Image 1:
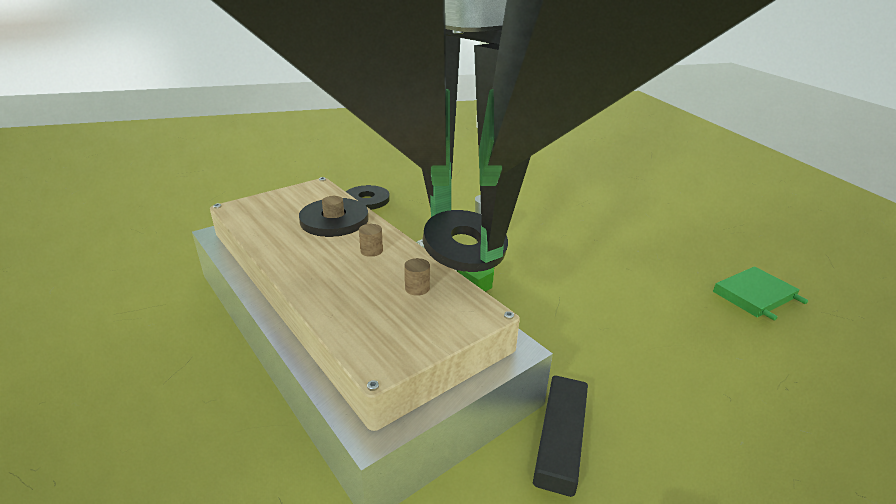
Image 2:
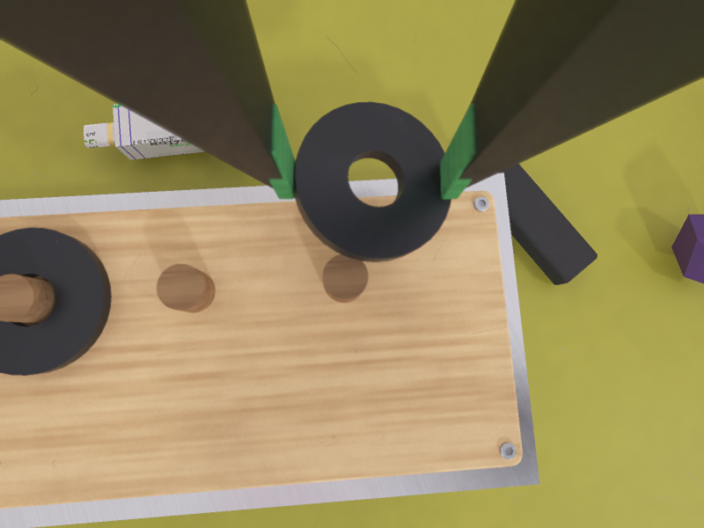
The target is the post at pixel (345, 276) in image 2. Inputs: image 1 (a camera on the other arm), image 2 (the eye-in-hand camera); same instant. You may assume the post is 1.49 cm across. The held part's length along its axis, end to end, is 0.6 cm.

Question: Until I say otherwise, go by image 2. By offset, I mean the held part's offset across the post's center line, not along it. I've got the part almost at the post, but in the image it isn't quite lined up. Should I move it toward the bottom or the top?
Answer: bottom
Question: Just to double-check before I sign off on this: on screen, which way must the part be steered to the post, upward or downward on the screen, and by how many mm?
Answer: Downward, 27.7 mm
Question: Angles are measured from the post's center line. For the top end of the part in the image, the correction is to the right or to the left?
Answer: left
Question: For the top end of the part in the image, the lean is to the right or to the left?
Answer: right
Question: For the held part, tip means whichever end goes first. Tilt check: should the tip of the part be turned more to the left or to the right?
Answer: right
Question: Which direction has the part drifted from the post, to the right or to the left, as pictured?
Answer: It has drifted to the right.
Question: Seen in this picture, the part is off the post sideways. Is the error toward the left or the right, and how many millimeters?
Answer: Toward the right, 7.7 mm
